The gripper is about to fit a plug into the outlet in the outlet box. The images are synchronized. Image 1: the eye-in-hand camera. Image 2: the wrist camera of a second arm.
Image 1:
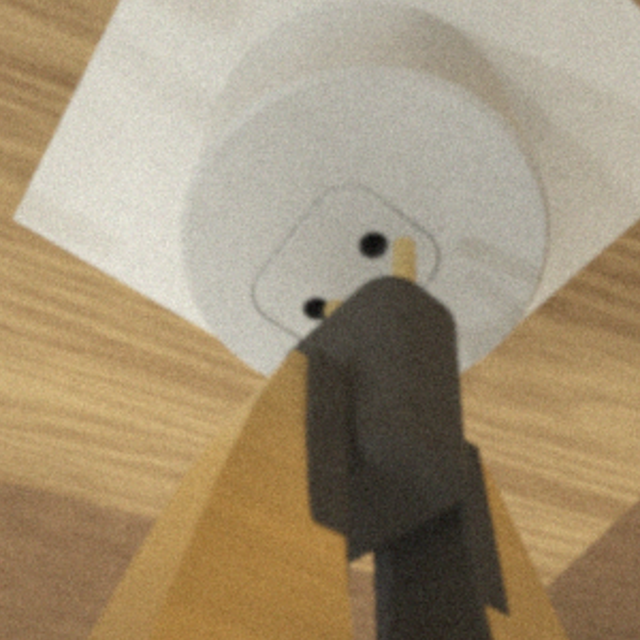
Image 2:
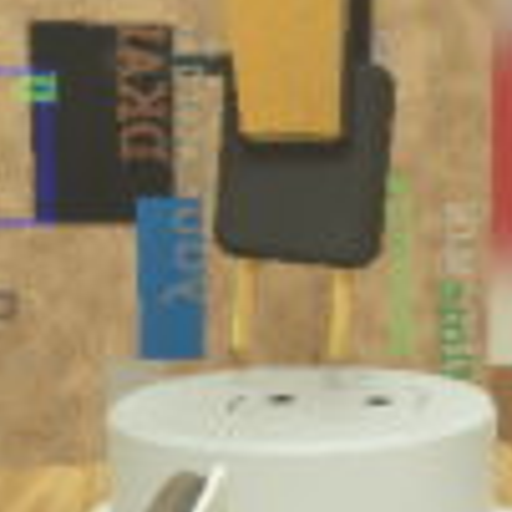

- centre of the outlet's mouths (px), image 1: (343, 278)
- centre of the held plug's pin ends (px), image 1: (369, 276)
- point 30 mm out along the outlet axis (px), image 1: (344, 371)
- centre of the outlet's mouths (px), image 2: (329, 400)
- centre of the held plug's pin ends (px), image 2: (289, 353)
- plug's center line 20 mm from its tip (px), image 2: (298, 251)
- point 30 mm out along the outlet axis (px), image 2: (329, 246)
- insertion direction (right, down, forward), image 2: [-0.01, 0.99, 0.10]
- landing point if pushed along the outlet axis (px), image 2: (290, 399)
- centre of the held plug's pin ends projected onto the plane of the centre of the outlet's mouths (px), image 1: (368, 252)
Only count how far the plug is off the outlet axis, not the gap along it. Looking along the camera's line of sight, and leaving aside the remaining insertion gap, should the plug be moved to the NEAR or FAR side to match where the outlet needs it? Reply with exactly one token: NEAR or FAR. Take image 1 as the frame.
FAR
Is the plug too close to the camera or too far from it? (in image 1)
Too close
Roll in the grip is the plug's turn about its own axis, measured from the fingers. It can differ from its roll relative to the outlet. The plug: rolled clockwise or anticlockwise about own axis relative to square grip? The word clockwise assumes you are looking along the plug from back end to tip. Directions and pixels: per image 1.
clockwise
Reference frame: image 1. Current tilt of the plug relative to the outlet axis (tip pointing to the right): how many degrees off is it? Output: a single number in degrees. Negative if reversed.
+3
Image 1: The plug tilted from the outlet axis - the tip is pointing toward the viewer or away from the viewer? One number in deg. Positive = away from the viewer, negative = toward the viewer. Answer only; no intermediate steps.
-4
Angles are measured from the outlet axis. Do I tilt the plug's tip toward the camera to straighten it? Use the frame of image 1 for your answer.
No.
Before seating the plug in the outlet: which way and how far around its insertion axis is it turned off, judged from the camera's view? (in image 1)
clockwise 3°
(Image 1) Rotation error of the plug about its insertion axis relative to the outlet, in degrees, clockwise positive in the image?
+3
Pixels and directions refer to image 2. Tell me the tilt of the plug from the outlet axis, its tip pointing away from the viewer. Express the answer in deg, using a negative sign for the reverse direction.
+1
